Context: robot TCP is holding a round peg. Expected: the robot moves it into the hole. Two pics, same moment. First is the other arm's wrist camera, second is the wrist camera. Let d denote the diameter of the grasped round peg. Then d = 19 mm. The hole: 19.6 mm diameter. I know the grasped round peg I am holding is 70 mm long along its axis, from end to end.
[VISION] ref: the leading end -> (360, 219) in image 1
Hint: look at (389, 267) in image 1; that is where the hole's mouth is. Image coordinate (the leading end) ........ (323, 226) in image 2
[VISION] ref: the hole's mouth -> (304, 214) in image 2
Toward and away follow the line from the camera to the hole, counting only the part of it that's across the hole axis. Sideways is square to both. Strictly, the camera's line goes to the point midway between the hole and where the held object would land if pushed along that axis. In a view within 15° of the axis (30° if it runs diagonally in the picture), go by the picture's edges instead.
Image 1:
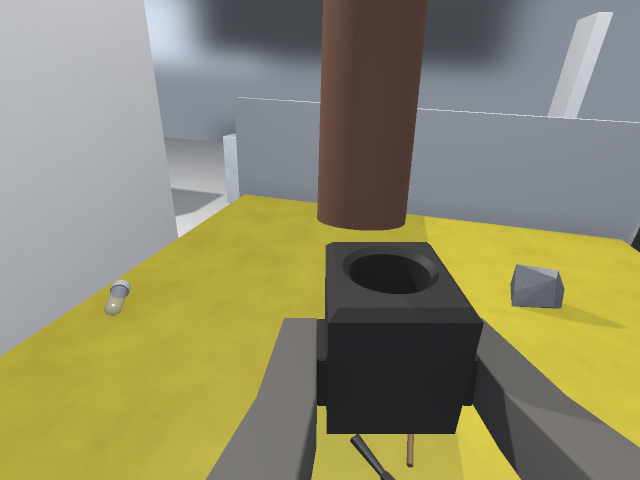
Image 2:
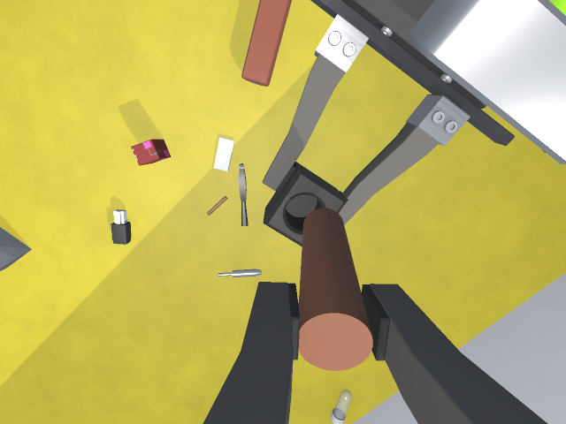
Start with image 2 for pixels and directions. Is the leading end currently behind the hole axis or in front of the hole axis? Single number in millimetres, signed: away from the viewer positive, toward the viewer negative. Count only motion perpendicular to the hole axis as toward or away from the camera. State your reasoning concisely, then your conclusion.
Image 2: leading end at (323, 226), hole at (304, 214)
Image 1: leading end at (360, 219), hole at (389, 267)
Let g be the gap along the axis, d the offset away from image 2's camera, and s the offset to the right in image 2
s ≈ 6.0 mm
In image 2 it looks 8.5 mm out along the axis: 0.29 g + 0.96 d - 0.07 s = 8.5
In image 1 it looks 9.6 mm out along the axis: 0.87 g + 0.17 d - 0.46 s = 9.6
Solving: g = 13.2 mm, d = 5.3 mm
Final answer: 5.3

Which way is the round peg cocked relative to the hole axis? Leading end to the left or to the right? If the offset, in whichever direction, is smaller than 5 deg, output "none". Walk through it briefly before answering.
Leading end at (323, 226)
50 mm back along its center line: (329, 292)
If it were straight, that would be at (348, 277)
The difference has a component of 23.3 px to the left
At about 3.22 px/mm, that's 23.3 / 3.22 = 7.2 mm
Its rear end leans asin(7.2 / 50) = 8° that way, so its leading end points to the right
Final answer: right

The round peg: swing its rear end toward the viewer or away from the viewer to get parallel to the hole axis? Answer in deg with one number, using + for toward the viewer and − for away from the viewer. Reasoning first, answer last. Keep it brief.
Leading end at (323, 226)
50 mm back along its center line: (329, 292)
If it were straight, that would be at (348, 277)
The difference has a component of 8.7 px away from the viewer
At about 2.86 px/mm, that's 8.7 / 2.86 = 3.0 mm
Its rear end leans asin(3.0 / 50) = 3° that way, so its leading end points toward the viewer
Final answer: 3
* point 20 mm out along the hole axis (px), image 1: (397, 186)
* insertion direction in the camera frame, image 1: [0.00, 0.91, 0.43]
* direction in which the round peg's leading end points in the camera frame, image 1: [-0.03, 0.96, 0.28]
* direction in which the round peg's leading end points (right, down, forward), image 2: [0.09, -0.37, 0.92]
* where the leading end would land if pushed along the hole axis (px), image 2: (319, 218)
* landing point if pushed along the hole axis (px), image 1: (357, 271)

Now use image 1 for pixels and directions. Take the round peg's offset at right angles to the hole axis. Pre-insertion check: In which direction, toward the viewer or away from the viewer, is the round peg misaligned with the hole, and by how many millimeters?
Toward the viewer, 3.4 mm
